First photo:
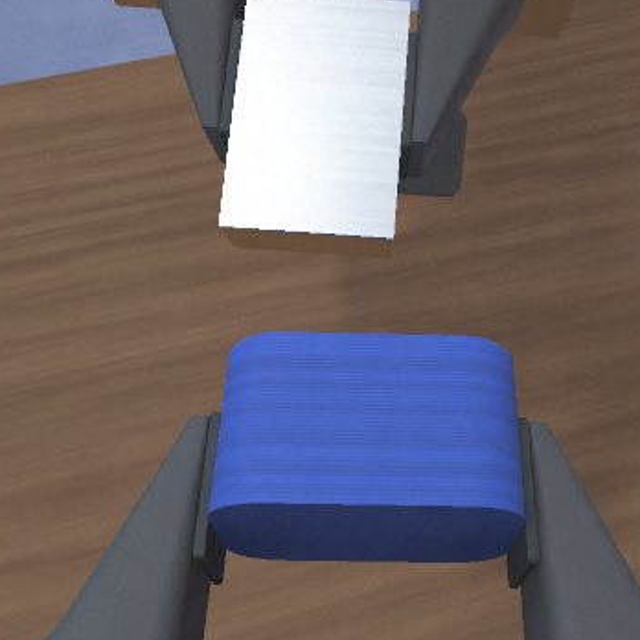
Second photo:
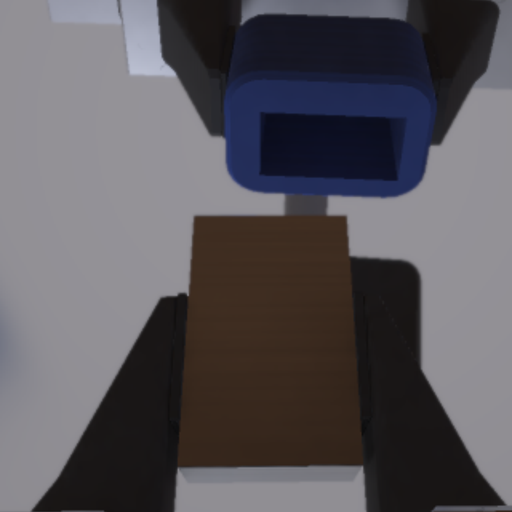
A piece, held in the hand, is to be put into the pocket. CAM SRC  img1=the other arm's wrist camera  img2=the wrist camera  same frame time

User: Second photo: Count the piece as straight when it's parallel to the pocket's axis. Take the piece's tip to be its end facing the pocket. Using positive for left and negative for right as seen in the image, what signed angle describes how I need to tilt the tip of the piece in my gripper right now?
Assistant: -3°
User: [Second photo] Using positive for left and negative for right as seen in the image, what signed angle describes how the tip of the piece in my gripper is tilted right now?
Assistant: 3°
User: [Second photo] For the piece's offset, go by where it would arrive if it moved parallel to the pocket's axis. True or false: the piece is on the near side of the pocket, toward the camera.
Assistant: False
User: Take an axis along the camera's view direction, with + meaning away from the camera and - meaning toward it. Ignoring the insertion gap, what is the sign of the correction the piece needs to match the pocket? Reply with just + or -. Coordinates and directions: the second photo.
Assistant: -
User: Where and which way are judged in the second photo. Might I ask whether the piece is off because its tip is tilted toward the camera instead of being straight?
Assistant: Yes
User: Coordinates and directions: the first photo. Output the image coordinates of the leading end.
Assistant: (309, 243)
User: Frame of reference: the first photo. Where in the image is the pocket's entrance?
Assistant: (375, 371)
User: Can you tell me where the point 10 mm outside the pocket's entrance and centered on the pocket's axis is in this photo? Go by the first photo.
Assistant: (377, 299)
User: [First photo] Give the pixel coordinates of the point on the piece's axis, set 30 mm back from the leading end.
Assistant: (330, 29)
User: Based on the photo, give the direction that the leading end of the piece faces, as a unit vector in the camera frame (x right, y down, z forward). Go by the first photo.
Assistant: [-0.07, 0.97, -0.24]
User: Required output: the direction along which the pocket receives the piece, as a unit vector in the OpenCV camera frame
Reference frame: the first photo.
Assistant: [-0.01, 0.83, -0.55]
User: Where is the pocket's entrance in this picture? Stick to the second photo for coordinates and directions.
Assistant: (331, 147)
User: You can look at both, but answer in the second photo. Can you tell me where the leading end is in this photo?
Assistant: (270, 232)
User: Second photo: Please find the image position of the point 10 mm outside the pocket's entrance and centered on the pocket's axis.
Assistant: (332, 189)
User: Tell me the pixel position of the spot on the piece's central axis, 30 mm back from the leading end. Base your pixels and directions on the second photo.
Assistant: (270, 456)
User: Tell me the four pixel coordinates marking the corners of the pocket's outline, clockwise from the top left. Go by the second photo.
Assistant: (259, 112), (407, 118), (397, 180), (259, 175)
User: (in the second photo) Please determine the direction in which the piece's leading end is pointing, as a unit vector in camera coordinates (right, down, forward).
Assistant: [-0.01, -0.83, 0.56]
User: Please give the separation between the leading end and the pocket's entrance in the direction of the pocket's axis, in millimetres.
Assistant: 16 mm
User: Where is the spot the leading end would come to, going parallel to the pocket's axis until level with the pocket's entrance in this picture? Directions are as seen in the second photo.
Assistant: (275, 163)
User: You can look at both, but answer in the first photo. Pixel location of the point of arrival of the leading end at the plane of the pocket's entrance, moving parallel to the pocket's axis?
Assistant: (301, 357)
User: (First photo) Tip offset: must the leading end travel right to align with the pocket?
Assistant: Yes
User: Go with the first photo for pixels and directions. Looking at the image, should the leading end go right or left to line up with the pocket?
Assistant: Right
